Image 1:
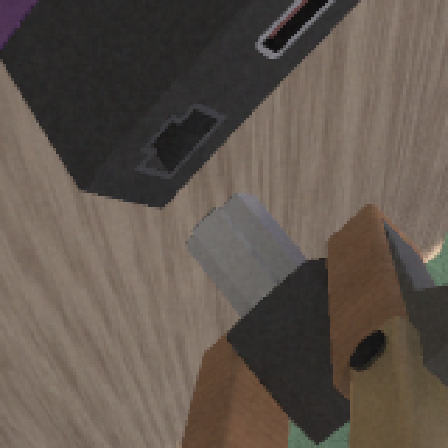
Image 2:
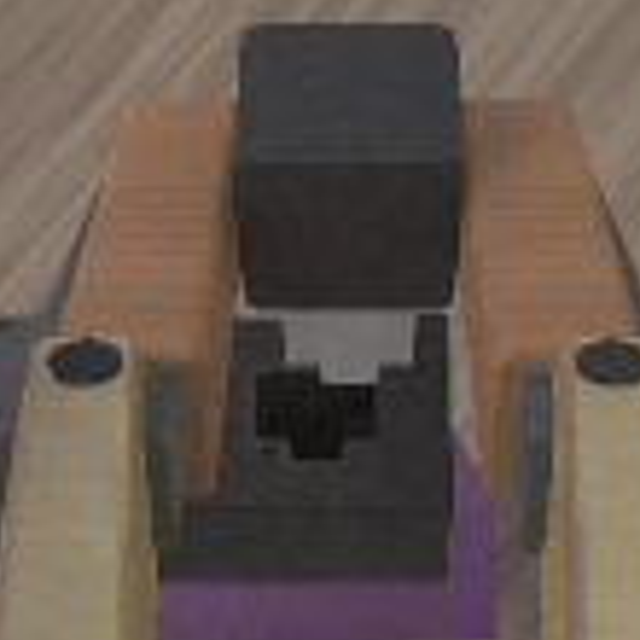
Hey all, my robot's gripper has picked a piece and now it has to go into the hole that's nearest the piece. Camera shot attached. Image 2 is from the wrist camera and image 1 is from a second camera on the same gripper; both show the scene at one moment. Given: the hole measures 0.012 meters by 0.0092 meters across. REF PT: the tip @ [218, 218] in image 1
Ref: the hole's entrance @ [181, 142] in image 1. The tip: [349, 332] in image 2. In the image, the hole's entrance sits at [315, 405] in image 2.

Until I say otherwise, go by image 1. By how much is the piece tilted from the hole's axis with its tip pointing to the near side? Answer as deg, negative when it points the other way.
+9.5

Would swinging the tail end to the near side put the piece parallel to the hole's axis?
yes

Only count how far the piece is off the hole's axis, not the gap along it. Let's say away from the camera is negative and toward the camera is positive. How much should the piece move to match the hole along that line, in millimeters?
+4 mm

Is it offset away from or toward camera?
Away

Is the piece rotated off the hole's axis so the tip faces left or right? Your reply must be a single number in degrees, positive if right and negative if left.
-1.5
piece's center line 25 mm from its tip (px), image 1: [322, 346]
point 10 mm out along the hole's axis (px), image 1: [216, 187]
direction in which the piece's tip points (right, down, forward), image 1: [-0.63, -0.76, 0.18]
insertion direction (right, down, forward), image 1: [-0.59, -0.73, 0.34]
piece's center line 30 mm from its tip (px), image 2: [349, 137]
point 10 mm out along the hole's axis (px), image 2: [309, 373]
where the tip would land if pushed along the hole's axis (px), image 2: [352, 375]
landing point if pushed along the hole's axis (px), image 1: [177, 163]
